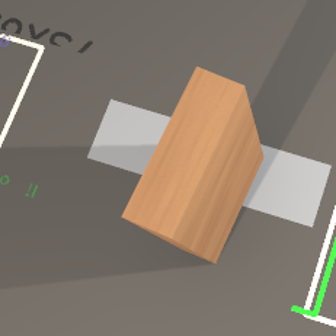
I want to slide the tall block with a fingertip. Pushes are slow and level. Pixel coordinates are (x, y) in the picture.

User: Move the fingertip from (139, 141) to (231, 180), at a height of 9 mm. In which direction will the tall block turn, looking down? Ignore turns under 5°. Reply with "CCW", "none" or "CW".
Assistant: CW
